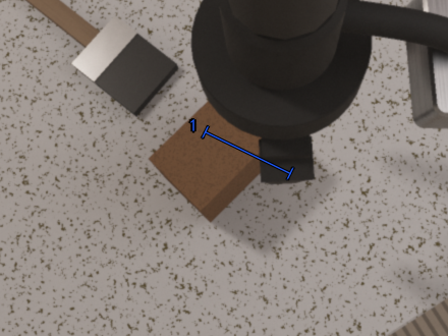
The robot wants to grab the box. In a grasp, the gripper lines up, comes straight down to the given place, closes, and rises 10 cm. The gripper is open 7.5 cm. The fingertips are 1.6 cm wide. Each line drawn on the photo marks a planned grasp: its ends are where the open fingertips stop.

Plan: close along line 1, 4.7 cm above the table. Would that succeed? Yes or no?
No
